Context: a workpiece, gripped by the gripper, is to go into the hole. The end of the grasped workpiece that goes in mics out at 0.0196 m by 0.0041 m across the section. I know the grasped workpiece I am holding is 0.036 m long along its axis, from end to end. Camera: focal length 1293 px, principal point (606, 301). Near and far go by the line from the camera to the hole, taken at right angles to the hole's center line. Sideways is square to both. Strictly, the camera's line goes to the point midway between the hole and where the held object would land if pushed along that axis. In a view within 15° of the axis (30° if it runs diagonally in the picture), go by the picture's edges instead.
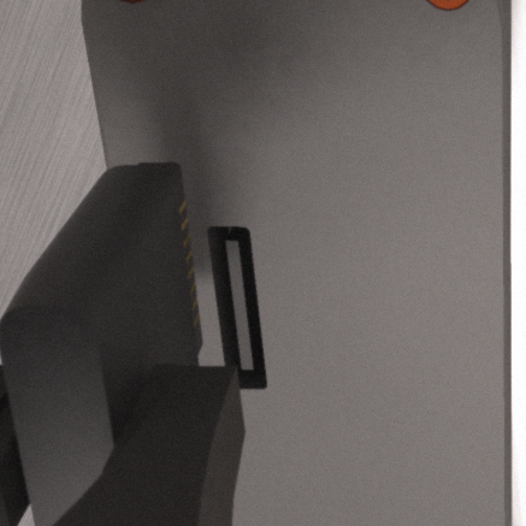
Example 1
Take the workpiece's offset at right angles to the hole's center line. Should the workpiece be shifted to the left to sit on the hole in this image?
No

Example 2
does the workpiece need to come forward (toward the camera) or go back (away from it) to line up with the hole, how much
back, 6.8 mm

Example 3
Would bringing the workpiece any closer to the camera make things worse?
Yes

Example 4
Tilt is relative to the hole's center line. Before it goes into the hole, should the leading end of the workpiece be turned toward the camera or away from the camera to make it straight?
toward
